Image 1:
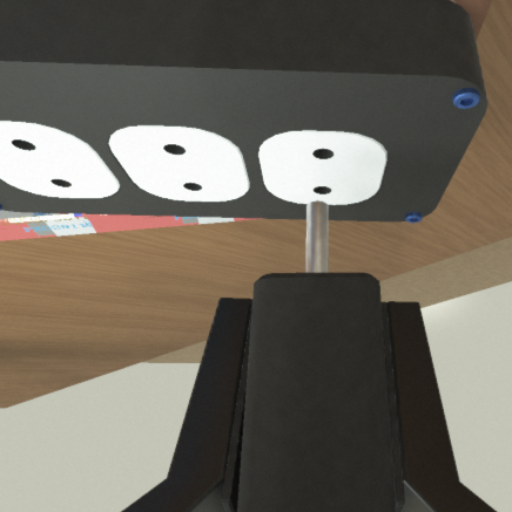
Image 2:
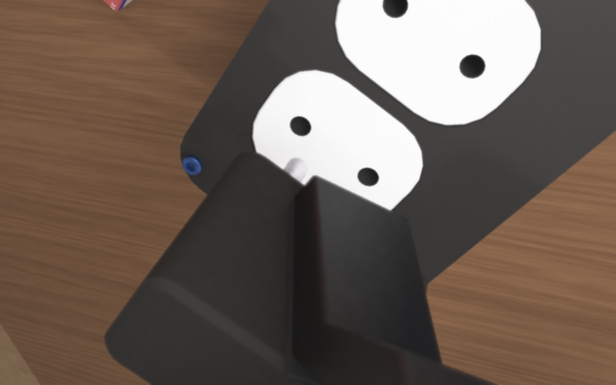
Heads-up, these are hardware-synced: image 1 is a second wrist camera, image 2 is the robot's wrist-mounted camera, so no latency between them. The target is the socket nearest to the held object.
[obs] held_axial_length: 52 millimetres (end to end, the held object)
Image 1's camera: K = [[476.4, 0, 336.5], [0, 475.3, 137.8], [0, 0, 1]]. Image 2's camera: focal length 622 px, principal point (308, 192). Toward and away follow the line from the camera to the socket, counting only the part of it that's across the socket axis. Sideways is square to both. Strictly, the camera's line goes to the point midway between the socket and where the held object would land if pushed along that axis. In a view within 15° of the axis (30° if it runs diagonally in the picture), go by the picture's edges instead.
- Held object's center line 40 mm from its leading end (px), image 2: (270, 335)
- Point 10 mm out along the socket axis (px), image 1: (321, 210)
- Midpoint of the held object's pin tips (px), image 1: (317, 221)
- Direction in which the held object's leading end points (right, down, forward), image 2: [0.29, -0.55, 0.79]
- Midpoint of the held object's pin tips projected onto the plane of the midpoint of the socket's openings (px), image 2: (350, 159)
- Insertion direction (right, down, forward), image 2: [0.27, -0.53, 0.81]

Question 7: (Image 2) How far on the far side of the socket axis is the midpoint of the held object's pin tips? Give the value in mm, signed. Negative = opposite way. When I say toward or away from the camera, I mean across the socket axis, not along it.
0.0
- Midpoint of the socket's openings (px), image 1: (322, 173)
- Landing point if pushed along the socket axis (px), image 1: (319, 165)

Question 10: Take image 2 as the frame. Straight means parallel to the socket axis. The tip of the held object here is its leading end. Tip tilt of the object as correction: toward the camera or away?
As correction, the tip should be tilted 1.8° away from the camera.

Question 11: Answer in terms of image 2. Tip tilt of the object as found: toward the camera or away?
As found, the tip is tilted 1.8° toward the camera.
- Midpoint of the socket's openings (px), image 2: (334, 151)
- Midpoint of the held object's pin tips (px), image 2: (335, 193)
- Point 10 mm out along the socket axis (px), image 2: (323, 174)
